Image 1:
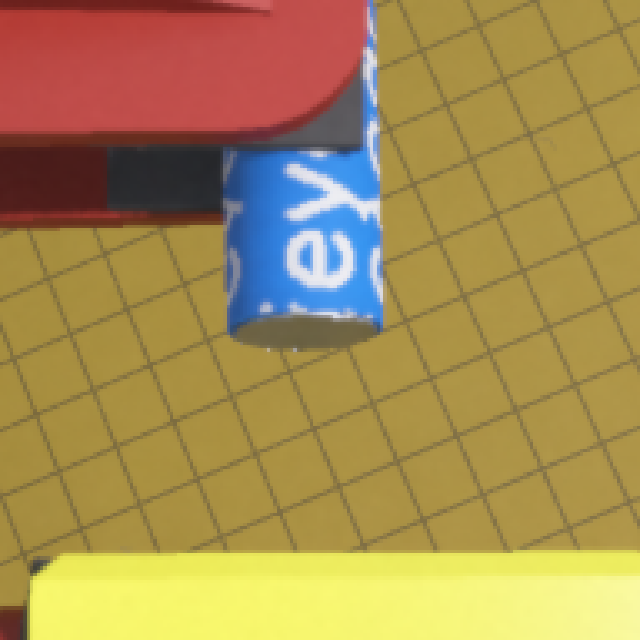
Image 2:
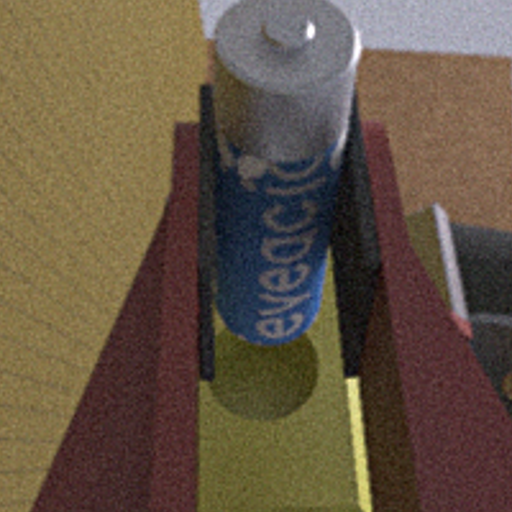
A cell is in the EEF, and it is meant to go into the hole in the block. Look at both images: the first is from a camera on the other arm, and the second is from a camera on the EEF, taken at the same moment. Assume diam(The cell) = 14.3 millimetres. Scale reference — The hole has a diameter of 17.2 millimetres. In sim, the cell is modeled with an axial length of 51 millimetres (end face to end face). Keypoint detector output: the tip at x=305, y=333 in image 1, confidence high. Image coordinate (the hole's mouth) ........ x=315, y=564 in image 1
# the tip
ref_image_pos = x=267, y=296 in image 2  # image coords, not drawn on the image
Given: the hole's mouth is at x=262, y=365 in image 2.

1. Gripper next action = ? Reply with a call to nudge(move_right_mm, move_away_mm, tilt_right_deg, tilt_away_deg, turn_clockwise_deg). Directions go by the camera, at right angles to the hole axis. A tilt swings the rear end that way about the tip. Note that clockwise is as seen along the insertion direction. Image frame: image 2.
nudge(0.0, 0.7, 0, 1, 0)
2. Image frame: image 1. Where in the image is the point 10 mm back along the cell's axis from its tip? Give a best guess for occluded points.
x=302, y=226
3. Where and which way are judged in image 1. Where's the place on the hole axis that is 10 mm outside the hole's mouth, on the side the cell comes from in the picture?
x=314, y=453
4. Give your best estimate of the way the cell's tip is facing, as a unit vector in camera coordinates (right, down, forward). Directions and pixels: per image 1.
[0.02, 1.00, -0.09]
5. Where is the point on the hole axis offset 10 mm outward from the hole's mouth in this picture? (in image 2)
x=264, y=332
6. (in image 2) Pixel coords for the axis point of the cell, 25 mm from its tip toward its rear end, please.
x=275, y=187
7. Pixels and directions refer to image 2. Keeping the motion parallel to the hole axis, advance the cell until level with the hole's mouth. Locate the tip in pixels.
x=261, y=369
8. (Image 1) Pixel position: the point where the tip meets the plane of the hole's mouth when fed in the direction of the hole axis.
x=307, y=564
